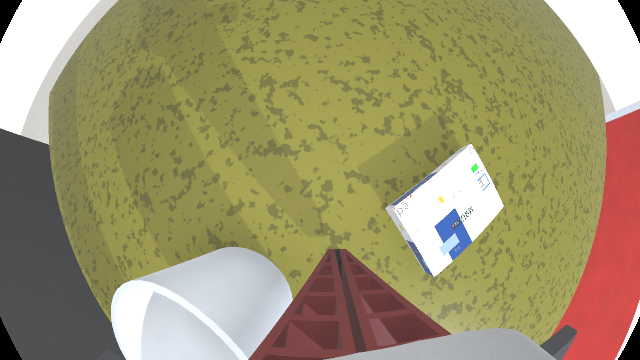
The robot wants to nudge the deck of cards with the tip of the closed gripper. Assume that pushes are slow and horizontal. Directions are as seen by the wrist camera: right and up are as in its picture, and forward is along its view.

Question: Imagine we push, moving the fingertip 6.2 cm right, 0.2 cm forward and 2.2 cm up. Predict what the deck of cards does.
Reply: It slides along with almost no turn.

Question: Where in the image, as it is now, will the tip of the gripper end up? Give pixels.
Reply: [424, 221]
